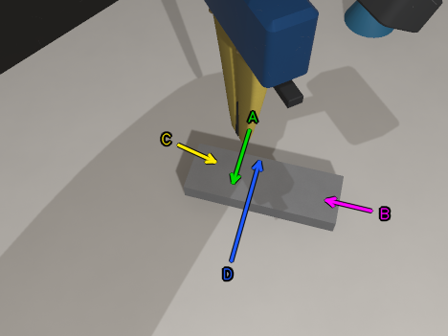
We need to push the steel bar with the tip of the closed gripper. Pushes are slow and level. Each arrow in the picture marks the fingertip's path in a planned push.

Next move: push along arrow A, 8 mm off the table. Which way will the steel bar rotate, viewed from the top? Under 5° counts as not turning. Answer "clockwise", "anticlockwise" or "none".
anticlockwise
